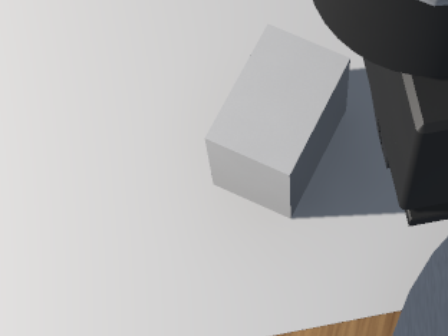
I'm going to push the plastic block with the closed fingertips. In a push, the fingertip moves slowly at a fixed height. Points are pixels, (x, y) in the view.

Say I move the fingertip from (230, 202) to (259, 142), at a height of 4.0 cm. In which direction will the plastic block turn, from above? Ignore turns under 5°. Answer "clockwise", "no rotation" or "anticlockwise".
no rotation
